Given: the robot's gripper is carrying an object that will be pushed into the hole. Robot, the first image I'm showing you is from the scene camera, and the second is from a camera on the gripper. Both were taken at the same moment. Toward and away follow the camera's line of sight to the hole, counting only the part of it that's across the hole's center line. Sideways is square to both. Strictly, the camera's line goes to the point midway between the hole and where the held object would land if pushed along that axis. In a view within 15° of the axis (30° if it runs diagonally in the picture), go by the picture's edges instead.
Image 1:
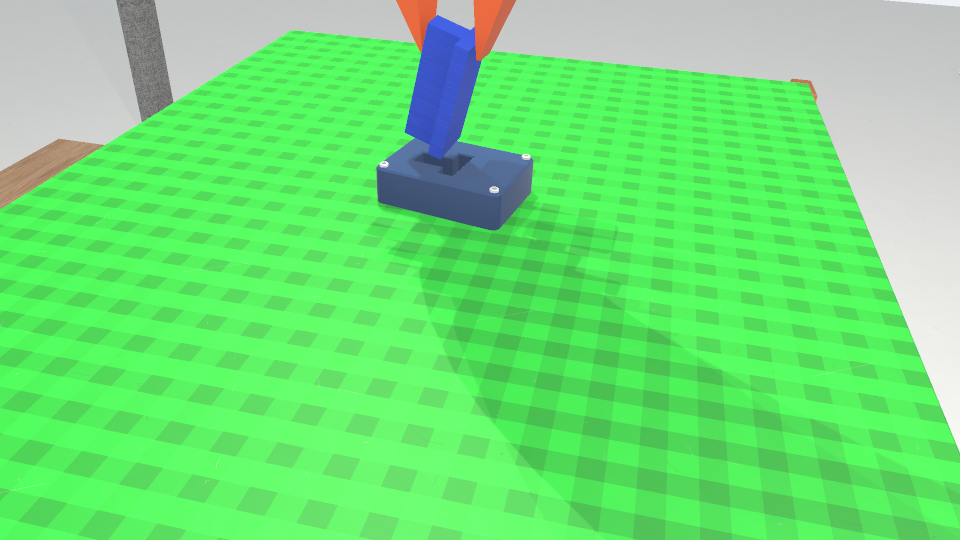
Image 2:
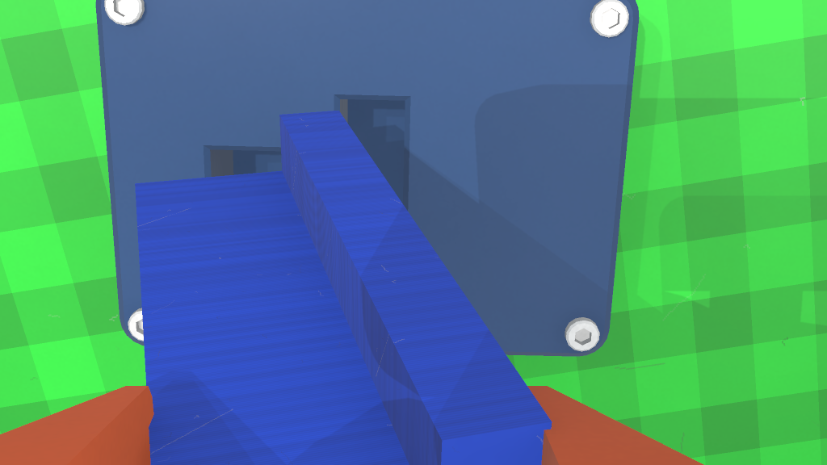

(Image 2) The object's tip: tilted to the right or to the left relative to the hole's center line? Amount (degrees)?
left, 18°

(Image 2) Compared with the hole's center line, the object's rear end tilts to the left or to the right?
right

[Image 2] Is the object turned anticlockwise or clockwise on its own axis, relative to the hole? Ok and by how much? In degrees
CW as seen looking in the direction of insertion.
anticlockwise, 1°

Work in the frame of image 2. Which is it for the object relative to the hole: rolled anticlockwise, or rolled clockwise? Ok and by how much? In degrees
anticlockwise, 1°
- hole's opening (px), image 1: (440, 160)
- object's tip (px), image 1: (429, 137)
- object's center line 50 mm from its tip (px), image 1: (444, 76)
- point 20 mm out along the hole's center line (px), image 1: (440, 133)
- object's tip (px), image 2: (242, 212)
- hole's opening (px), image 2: (306, 194)
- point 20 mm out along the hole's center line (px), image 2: (293, 228)
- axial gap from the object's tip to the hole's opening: 14.7 mm
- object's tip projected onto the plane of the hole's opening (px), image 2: (257, 189)
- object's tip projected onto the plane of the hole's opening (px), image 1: (429, 157)

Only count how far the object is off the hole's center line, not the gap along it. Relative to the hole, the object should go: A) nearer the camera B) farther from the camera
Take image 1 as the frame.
A

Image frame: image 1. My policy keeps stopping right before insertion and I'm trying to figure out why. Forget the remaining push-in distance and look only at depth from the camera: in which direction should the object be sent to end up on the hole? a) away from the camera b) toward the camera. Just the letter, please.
b
